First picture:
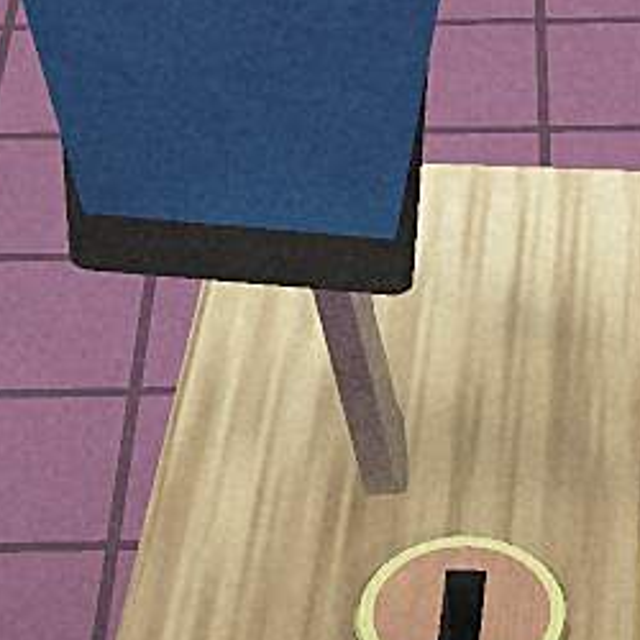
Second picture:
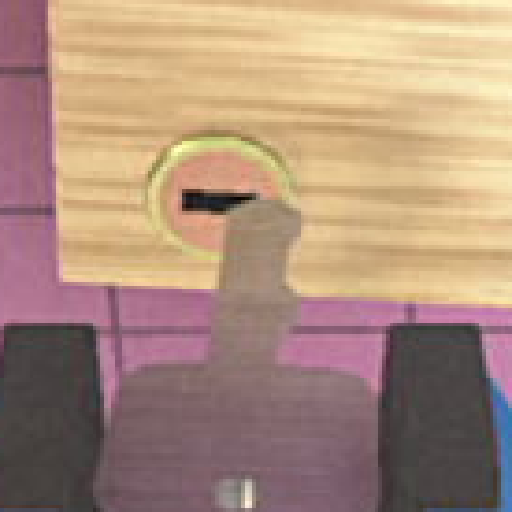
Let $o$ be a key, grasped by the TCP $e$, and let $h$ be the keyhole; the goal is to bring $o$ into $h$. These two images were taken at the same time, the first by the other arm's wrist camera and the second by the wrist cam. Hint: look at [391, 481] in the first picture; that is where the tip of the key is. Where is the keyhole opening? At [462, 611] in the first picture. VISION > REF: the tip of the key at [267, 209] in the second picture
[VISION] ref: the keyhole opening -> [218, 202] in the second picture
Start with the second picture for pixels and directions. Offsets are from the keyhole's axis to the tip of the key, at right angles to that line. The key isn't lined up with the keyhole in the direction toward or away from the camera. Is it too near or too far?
Too near
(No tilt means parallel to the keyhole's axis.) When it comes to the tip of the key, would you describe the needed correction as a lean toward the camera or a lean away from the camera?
Toward
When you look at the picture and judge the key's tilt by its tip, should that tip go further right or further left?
The tip should go further left.
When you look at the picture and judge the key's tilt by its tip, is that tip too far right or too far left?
The tip is too far right.
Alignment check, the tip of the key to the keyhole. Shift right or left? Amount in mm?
5.5 mm left
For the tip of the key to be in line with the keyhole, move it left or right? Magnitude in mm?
5.5 mm left
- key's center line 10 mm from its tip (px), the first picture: [369, 391]
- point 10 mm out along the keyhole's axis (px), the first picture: [457, 525]
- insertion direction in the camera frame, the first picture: [-0.01, 0.67, 0.74]
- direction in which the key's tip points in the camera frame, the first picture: [0.09, 0.64, 0.76]
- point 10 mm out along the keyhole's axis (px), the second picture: [214, 254]
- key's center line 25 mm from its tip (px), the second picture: [254, 335]
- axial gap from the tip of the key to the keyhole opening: 9.0 mm
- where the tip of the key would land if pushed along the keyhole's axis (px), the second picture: [268, 163]
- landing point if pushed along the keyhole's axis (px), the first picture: [398, 558]
